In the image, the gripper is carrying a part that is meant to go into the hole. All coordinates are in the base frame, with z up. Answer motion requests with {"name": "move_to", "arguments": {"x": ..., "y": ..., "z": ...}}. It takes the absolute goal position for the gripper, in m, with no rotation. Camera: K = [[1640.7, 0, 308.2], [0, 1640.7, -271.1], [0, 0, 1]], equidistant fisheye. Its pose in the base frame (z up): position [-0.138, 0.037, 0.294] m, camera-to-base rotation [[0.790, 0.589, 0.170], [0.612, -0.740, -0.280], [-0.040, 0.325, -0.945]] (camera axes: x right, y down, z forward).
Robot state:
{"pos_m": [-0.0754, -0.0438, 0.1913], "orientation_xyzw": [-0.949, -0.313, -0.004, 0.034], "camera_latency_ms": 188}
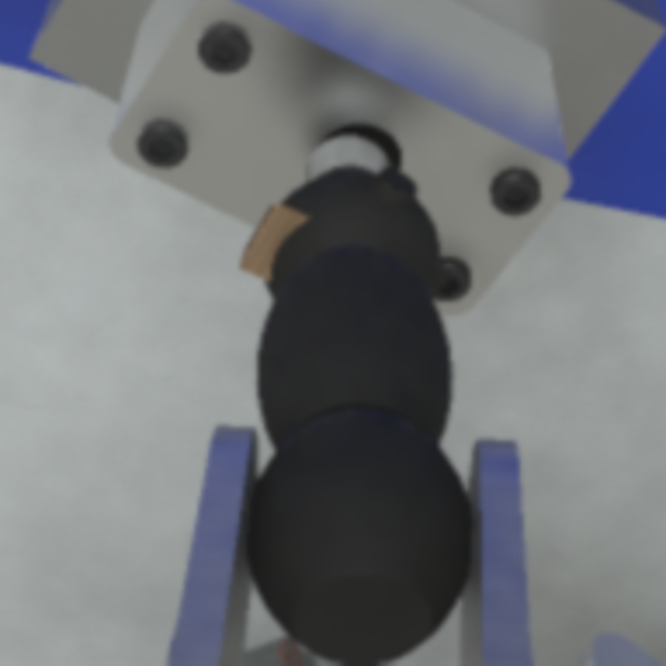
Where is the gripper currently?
[-0.0754, -0.0438, 0.1913]
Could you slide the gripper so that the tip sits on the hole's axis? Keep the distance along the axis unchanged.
{"name": "move_to", "arguments": {"x": -0.0742, "y": -0.0430, "z": 0.1913}}
